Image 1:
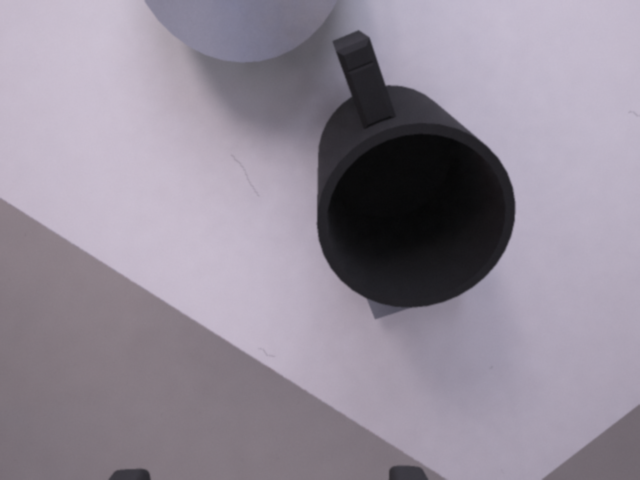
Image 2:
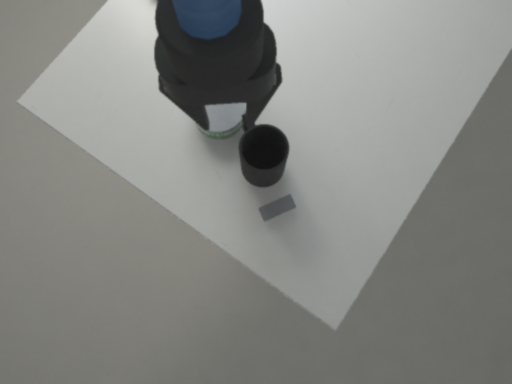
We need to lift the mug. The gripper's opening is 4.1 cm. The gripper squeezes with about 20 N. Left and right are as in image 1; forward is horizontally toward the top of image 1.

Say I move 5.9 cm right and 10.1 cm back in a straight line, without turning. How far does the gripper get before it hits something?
All the way
